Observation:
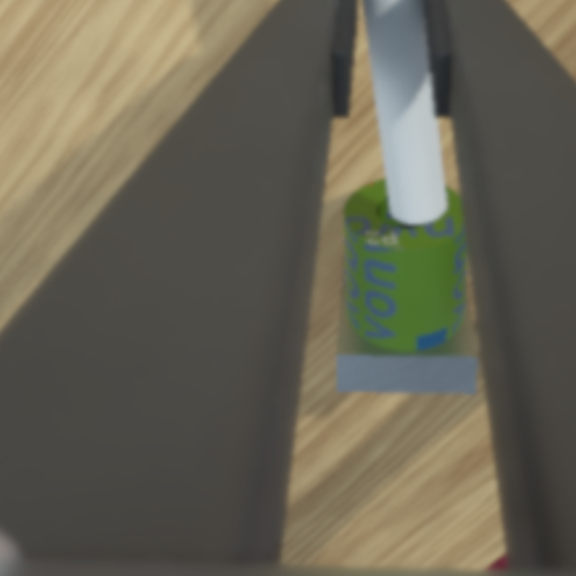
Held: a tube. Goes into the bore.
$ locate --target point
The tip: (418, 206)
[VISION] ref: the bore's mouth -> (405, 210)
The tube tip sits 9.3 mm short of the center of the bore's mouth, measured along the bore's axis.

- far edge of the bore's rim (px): (405, 194)
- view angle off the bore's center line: 55°
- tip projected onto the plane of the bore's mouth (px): (418, 246)
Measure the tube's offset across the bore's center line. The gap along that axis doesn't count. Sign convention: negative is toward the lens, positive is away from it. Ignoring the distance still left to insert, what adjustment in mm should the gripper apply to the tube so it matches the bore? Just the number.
12
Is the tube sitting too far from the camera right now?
No
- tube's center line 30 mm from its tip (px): (400, 66)
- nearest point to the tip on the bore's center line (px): (405, 172)
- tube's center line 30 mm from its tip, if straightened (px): (419, 66)
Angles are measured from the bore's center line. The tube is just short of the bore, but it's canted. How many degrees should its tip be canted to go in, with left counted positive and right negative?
+7°
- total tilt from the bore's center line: 7°
